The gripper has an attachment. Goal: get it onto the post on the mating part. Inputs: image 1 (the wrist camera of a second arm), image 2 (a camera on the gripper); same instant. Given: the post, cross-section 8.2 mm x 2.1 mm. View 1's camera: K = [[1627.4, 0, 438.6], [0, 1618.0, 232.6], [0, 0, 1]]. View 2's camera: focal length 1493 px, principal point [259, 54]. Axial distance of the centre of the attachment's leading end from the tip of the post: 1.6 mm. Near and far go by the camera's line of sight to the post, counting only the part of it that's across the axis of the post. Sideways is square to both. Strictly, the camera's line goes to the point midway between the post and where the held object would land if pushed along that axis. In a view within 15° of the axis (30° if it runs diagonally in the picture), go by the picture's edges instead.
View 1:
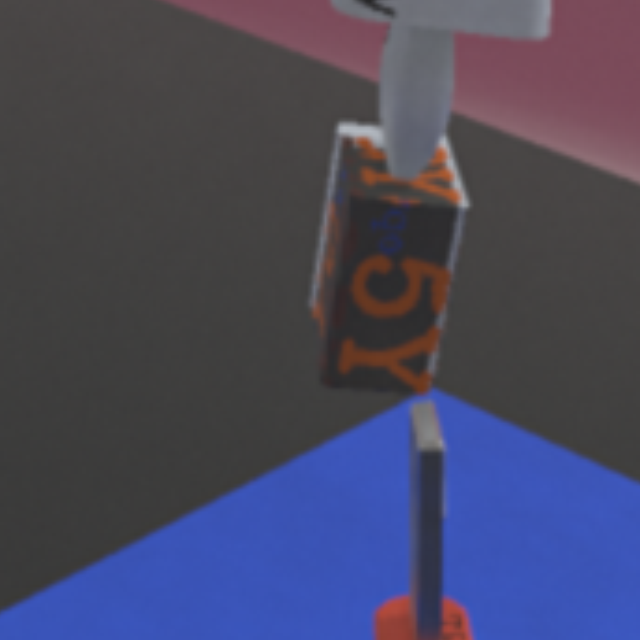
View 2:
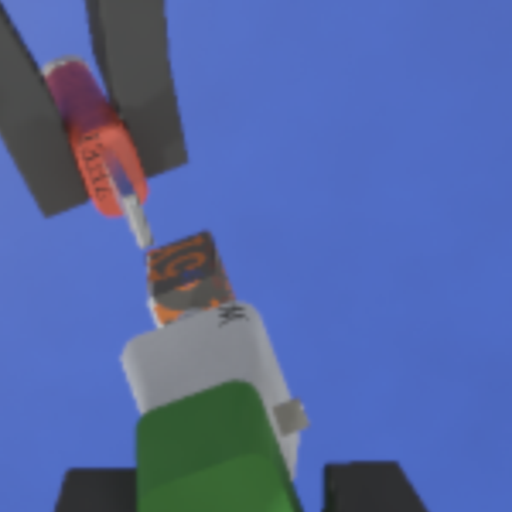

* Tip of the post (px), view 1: [427, 421]
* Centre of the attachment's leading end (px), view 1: [368, 347]
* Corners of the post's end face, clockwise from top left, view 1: [412, 400], [432, 400], [442, 442], [421, 442]
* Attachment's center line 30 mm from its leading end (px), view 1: [423, 31]
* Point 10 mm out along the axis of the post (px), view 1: [428, 310]
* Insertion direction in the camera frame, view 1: [-0.01, 0.94, 0.34]
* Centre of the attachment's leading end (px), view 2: [195, 290]
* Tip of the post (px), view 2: [139, 222]
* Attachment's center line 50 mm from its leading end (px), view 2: [221, 459]
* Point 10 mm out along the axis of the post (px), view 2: [154, 249]
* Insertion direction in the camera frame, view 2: [-0.26, -0.25, 0.93]
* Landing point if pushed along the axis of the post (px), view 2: [193, 285]
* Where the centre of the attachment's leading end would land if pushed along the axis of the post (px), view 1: [368, 362]
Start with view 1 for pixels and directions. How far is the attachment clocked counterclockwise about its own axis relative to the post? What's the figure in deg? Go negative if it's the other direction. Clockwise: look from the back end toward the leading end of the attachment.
+1.5
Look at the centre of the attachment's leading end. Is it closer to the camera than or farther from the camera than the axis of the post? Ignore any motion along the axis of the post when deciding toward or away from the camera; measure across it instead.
Farther
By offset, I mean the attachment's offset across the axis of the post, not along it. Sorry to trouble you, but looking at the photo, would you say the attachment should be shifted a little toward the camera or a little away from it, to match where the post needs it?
toward
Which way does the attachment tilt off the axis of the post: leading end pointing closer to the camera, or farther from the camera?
Farther
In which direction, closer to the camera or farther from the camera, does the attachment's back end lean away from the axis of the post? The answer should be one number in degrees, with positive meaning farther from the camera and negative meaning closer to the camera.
-5.0
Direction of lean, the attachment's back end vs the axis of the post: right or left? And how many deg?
Right, 8.9°
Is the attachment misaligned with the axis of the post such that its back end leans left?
No
